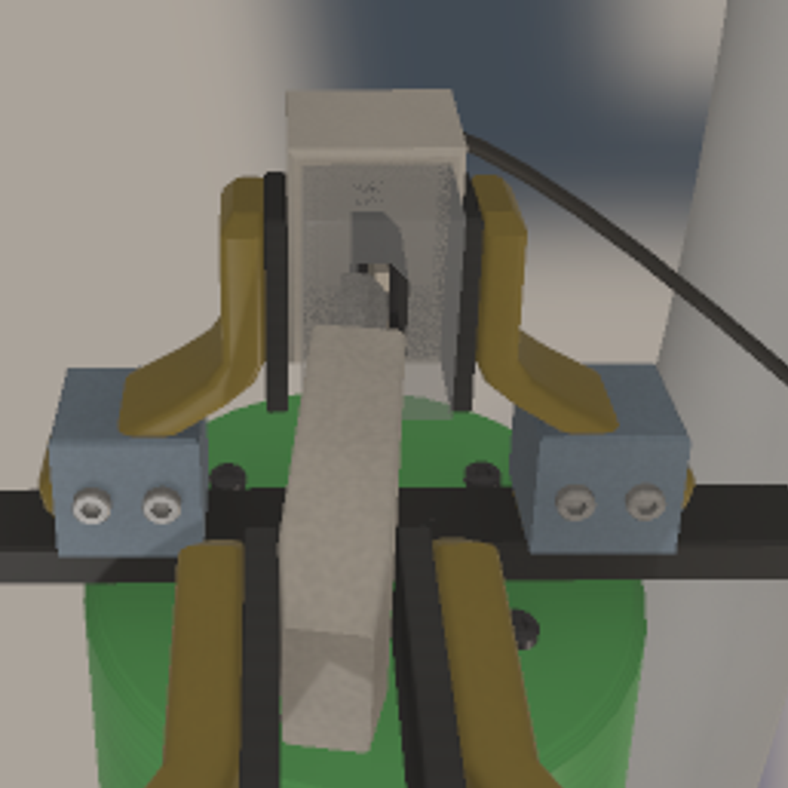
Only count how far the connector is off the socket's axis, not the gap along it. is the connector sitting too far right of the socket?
no

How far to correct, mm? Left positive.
-1.8 mm

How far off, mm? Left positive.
1.8 mm

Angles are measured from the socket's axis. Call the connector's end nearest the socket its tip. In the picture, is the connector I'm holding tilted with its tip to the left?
No

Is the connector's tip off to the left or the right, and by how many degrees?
The right, 7.5°

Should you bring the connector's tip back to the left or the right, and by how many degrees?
The left, 7.5°
